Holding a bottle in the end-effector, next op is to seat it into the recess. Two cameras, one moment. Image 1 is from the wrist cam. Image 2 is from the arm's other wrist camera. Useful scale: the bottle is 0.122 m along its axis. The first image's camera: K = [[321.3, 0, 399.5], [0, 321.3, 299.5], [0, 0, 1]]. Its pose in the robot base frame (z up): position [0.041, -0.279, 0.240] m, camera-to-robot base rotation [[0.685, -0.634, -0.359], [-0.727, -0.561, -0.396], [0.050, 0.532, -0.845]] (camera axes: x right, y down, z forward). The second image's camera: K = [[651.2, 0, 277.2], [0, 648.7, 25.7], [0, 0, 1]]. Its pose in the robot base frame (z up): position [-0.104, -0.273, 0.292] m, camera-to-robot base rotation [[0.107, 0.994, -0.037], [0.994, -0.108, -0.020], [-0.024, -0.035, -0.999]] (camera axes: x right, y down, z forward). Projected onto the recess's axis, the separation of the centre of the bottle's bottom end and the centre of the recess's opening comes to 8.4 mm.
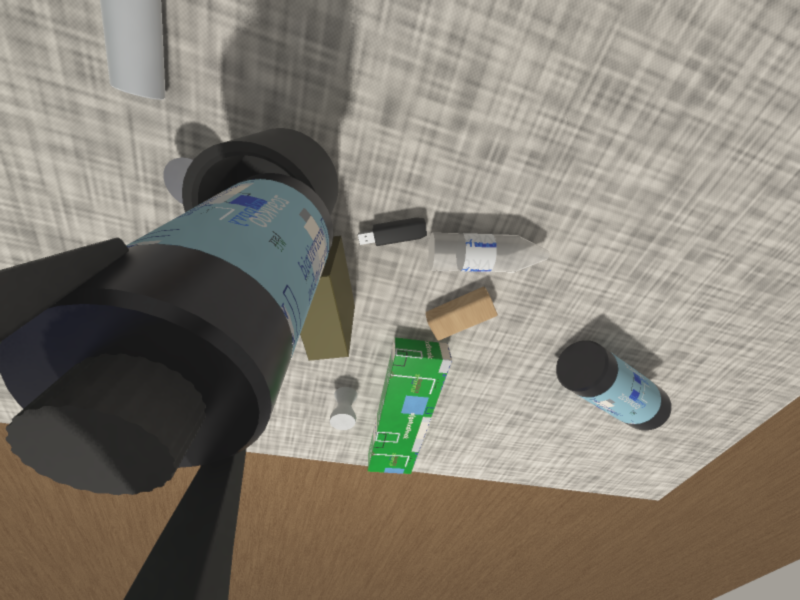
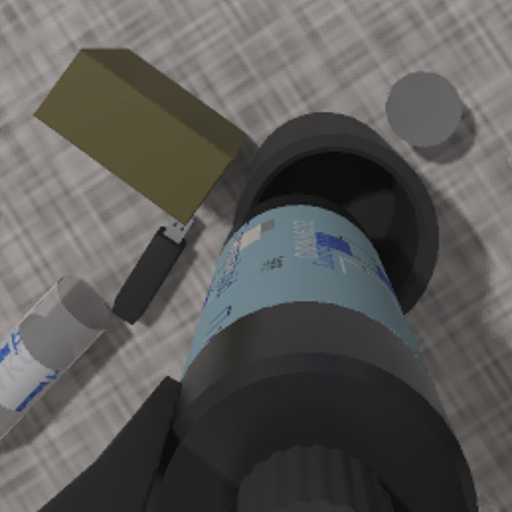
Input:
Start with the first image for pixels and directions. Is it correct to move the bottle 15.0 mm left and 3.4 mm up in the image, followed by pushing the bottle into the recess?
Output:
Yes. It's already straight, so go ahead.
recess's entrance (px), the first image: [254, 215]
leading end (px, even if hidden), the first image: [281, 226]
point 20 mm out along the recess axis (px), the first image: [240, 228]
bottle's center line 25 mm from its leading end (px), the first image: [266, 245]
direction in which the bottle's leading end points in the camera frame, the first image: [-0.05, -0.52, 0.85]
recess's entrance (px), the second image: [335, 236]
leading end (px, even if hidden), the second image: [298, 273]
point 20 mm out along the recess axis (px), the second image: [339, 256]
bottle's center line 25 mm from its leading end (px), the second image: [299, 304]
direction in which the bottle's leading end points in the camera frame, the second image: [0.01, 0.03, 1.00]
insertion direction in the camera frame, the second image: [0.02, 0.03, 1.00]
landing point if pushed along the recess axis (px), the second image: [298, 264]
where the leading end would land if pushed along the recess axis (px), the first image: [285, 221]
